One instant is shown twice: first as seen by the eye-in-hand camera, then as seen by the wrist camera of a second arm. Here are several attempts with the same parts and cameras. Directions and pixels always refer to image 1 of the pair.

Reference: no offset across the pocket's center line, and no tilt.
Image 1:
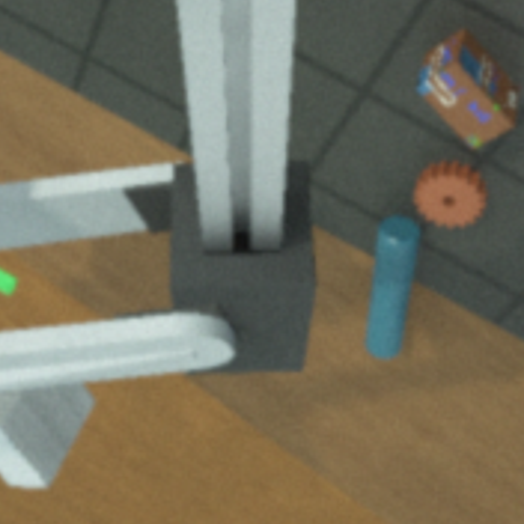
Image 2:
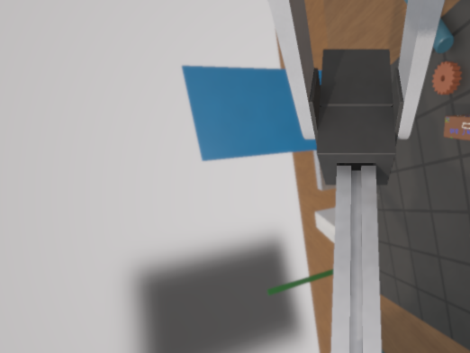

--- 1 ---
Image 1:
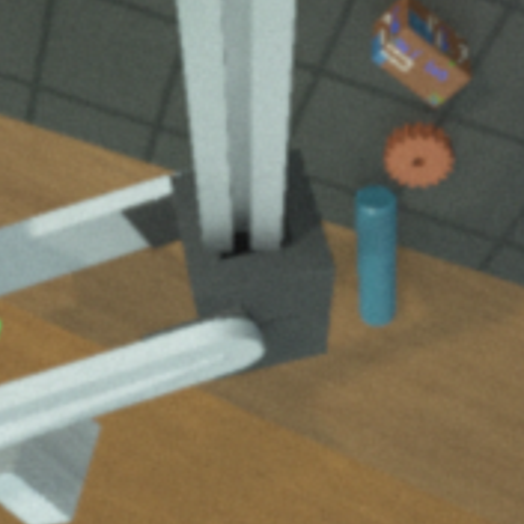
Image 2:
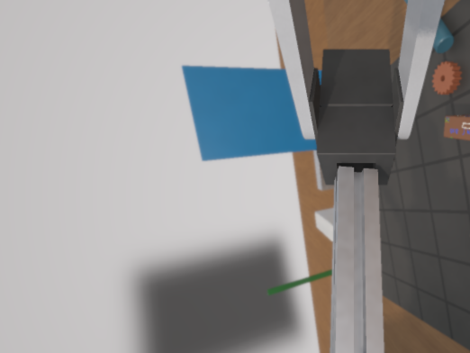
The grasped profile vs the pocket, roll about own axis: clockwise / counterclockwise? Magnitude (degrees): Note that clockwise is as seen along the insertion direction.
Clockwise, 11.2°
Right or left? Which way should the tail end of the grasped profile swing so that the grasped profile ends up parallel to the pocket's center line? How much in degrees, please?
Left, 2.3°
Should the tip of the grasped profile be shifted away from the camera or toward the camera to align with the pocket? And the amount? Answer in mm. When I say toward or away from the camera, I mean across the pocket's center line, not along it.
Away, 1 mm
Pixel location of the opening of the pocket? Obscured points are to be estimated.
(248,219)

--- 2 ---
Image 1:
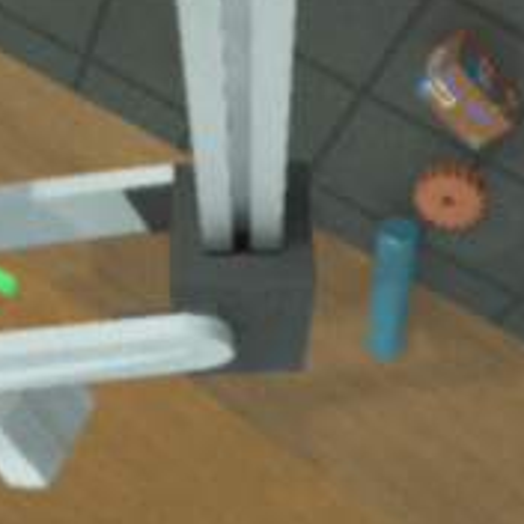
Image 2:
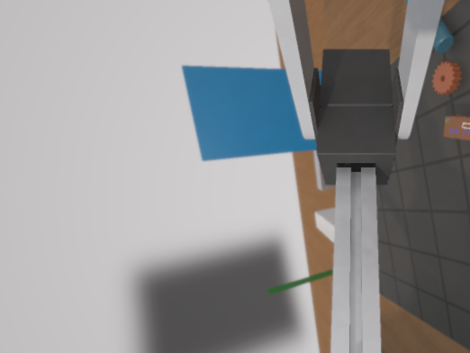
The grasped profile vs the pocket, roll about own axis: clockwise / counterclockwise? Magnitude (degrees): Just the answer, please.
0.0°
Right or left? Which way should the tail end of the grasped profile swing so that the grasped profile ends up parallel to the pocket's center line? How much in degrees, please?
0.0°
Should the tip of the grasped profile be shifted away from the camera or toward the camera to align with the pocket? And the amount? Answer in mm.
0 mm
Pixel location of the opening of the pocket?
(241,221)
